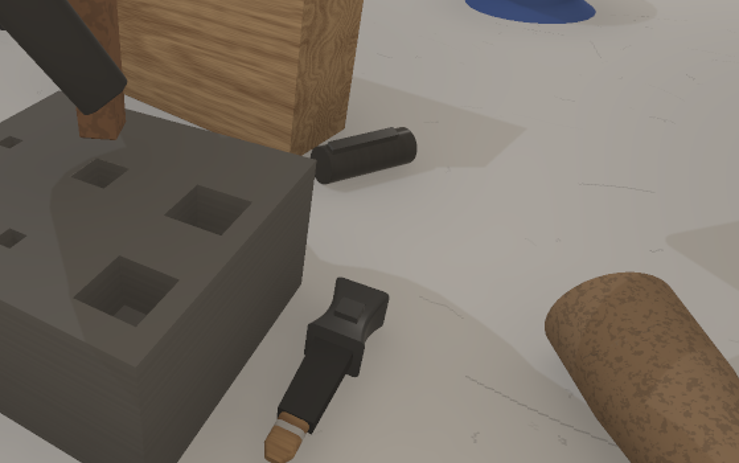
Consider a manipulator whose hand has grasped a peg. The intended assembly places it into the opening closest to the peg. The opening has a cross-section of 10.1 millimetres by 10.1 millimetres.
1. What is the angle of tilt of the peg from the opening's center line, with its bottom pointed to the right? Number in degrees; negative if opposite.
0
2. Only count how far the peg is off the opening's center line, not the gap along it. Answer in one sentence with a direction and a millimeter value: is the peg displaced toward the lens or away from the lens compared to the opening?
It is displaced 4 mm away from the lens.
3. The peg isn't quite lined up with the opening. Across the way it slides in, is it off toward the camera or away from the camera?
away
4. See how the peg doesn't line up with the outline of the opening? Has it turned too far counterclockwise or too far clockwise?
counterclockwise
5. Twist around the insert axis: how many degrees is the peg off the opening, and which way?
22°, counterclockwise
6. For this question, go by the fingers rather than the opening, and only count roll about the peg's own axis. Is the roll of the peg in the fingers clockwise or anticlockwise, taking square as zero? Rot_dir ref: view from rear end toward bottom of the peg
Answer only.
Clockwise
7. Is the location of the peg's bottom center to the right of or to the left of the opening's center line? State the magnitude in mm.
2 mm right
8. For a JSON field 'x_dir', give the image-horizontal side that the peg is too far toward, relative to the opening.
right
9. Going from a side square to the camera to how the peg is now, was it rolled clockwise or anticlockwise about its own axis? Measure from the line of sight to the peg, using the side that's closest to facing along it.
Clockwise
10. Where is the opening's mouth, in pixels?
(100, 172)
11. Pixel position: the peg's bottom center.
(103, 131)
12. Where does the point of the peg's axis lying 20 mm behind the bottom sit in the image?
(95, 49)
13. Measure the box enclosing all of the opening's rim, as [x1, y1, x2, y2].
[70, 157, 129, 188]
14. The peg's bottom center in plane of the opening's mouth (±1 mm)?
No
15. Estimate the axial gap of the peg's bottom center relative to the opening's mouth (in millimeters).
9
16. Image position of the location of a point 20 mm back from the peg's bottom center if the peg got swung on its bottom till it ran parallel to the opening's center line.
(94, 49)
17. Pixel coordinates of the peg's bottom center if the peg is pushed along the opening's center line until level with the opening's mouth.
(106, 162)
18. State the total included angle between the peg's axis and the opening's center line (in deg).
1
